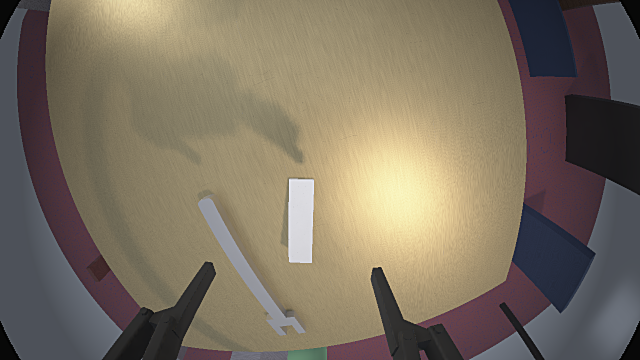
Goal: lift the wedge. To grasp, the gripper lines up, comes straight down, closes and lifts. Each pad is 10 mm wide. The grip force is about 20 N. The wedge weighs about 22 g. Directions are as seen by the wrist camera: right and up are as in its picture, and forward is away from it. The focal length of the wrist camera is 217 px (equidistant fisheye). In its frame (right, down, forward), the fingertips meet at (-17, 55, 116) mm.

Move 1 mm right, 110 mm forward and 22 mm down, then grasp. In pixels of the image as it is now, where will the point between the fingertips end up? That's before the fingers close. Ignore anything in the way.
(304, 251)

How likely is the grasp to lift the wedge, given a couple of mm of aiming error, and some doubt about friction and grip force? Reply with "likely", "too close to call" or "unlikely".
likely

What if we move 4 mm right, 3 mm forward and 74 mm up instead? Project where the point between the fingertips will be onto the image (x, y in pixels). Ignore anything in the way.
(294, 144)

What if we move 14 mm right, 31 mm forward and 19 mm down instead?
(315, 281)

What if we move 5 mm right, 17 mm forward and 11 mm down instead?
(300, 279)

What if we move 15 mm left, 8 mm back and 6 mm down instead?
(262, 289)
